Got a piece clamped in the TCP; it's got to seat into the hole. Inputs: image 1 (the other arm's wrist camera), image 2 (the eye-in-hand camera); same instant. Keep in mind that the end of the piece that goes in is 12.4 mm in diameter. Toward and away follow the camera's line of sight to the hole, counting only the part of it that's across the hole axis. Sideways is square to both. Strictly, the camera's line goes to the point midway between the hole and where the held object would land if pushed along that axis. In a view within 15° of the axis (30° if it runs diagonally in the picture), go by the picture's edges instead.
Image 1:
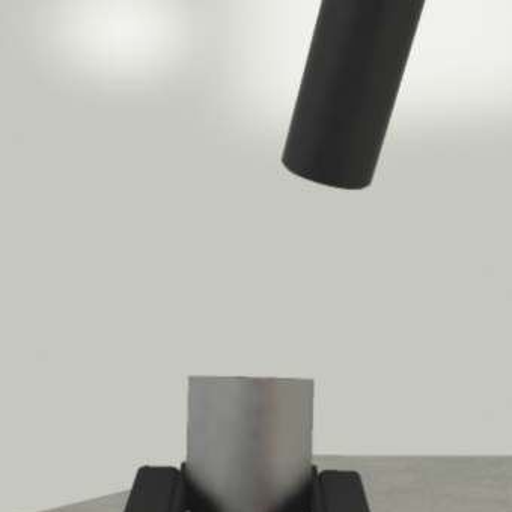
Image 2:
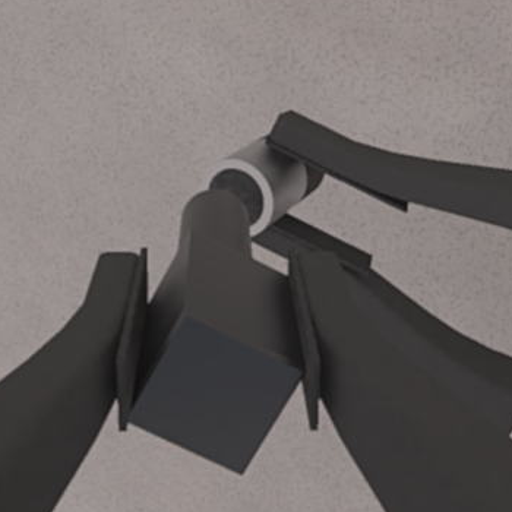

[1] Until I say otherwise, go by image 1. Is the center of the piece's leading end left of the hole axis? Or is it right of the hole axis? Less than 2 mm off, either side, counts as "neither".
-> right
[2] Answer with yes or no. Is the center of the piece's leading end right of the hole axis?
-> yes
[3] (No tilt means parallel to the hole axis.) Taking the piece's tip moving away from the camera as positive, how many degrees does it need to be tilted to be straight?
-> -25°
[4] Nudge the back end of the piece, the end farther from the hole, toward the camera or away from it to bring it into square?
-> Away from it
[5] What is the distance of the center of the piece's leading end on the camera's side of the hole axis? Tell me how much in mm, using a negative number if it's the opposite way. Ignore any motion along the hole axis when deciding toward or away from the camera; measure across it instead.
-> 5.7
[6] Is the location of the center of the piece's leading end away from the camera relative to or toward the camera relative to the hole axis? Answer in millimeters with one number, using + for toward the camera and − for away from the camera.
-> 5.7
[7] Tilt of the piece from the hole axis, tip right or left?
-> left
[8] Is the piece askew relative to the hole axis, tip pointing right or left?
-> left
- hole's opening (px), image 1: (251, 377)
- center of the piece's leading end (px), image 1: (325, 175)
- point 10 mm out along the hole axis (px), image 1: (252, 305)
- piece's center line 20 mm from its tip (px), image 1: (368, 18)
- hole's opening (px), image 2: (235, 198)
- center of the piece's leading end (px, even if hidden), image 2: (215, 220)
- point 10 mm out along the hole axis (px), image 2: (213, 212)
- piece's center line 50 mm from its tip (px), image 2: (214, 352)
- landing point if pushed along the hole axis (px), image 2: (276, 179)
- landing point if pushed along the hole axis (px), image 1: (319, 379)
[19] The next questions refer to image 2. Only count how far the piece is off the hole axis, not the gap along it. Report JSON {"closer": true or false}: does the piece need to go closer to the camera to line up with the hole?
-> {"closer": false}
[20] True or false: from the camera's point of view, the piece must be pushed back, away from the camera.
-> True
